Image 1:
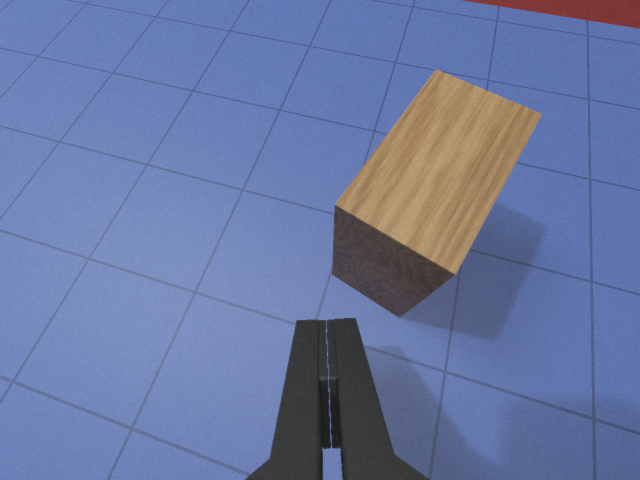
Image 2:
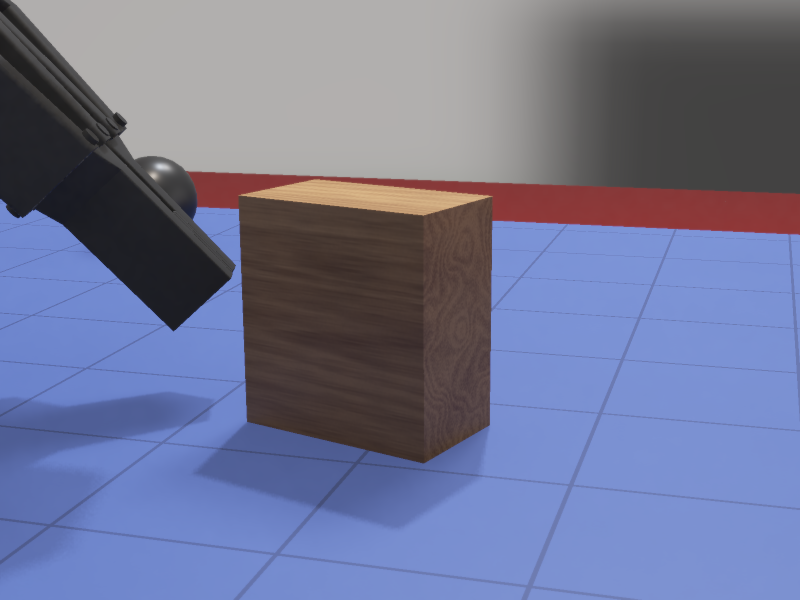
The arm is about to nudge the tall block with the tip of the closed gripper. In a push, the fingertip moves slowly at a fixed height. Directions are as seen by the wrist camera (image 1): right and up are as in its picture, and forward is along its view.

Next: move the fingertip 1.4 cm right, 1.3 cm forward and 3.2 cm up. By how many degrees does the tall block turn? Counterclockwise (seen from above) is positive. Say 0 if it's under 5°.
-11

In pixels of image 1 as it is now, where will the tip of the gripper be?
(366, 245)

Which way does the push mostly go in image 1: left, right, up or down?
up

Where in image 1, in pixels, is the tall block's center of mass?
(415, 211)

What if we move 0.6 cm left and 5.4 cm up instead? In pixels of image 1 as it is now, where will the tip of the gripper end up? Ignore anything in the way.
(306, 173)
